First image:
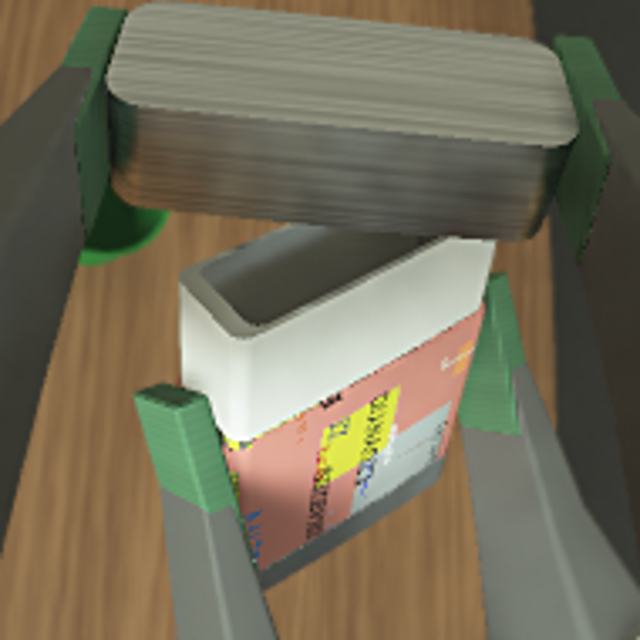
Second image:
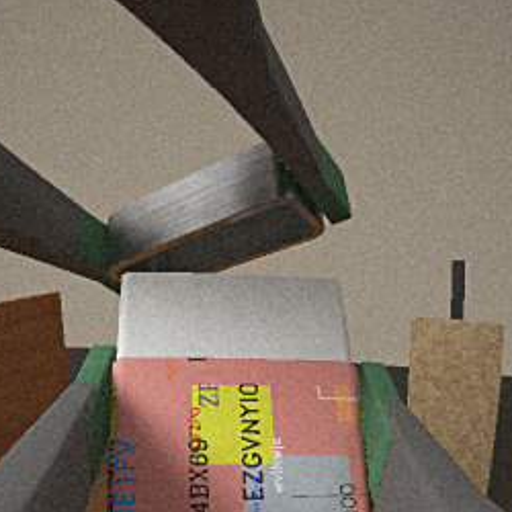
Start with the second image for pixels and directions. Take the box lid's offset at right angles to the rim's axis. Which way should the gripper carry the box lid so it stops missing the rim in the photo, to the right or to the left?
It should carry it to the right.
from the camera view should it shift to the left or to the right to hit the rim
to the right
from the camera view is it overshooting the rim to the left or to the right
to the left
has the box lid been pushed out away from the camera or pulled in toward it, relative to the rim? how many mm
pushed out away from the camera, 0.9 mm
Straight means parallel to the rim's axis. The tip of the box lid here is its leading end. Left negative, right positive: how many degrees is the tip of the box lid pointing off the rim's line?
2°
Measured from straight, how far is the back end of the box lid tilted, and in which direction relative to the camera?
8°, toward the camera
